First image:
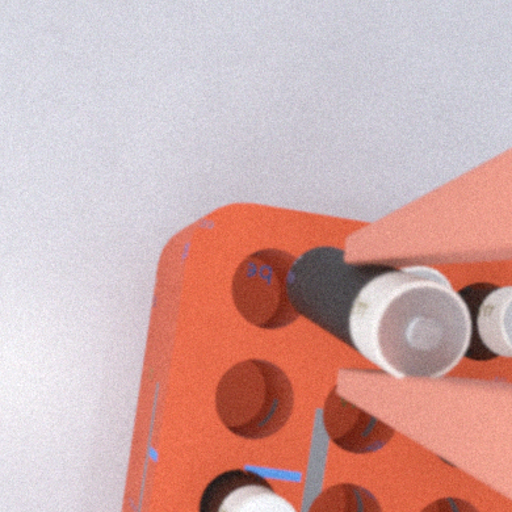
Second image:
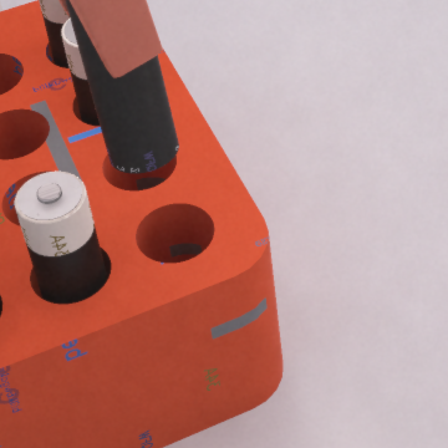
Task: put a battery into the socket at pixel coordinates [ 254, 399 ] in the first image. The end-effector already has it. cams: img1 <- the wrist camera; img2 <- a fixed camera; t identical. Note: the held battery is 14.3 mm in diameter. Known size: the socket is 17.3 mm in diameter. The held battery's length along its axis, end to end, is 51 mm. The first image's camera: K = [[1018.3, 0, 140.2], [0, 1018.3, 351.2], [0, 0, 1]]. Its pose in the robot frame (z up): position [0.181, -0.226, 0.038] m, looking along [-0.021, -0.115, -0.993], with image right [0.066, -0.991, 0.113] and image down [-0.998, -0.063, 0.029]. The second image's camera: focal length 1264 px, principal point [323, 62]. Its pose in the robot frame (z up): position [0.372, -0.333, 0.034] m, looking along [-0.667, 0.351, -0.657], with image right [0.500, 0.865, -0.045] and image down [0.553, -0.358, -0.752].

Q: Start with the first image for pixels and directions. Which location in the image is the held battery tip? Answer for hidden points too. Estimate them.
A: [323, 283]
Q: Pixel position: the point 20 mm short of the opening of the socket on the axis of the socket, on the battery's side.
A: [278, 406]
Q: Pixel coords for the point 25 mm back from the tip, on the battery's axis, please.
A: [365, 304]
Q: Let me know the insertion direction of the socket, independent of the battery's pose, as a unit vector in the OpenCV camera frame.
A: [-0.11, -0.03, 0.99]
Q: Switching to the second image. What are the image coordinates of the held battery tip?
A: [144, 153]
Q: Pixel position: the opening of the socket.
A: [139, 163]
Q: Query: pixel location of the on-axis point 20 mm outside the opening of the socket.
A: [126, 100]
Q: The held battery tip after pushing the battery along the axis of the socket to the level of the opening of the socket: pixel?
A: [161, 239]
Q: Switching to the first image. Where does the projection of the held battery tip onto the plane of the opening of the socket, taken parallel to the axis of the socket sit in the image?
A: [286, 288]
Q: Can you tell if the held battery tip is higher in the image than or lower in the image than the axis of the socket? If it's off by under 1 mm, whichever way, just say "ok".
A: higher
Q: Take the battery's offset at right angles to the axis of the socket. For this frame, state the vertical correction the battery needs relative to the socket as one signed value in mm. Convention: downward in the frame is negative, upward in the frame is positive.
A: -23.5 mm
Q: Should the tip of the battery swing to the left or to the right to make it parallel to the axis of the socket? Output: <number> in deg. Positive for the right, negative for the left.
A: -1
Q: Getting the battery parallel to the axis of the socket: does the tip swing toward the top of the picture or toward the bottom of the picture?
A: down
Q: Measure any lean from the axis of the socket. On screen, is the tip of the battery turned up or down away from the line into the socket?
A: up
